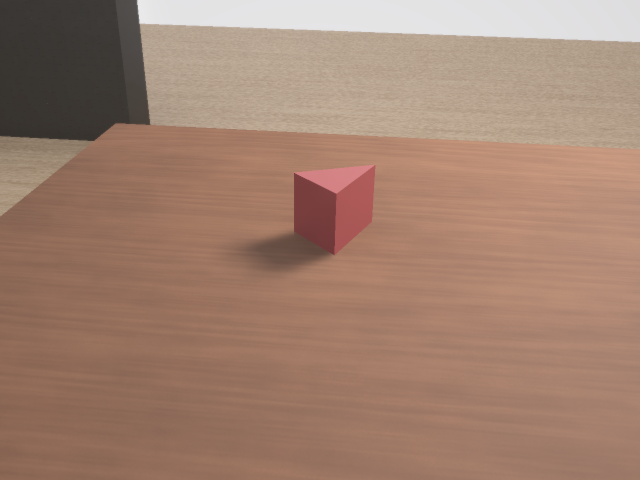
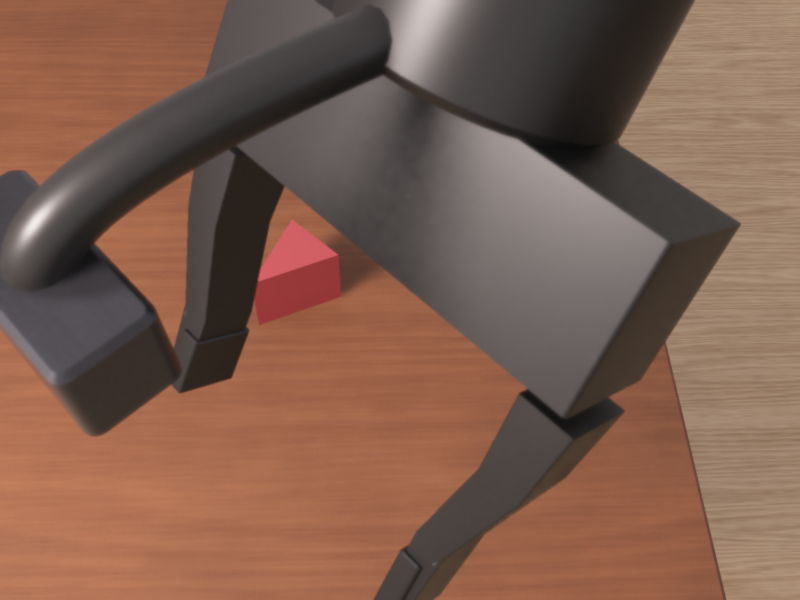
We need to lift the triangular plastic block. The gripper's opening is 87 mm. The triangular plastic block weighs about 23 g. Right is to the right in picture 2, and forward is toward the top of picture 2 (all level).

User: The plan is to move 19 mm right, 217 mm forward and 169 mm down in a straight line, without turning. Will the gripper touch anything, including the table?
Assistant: Yes
